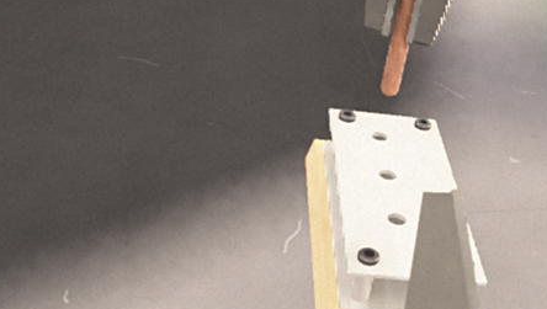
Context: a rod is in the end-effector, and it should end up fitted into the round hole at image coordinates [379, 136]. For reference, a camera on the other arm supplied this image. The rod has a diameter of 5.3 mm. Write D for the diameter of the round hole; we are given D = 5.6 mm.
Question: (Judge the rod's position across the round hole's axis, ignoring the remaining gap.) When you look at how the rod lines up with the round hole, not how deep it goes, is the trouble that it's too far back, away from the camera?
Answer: No
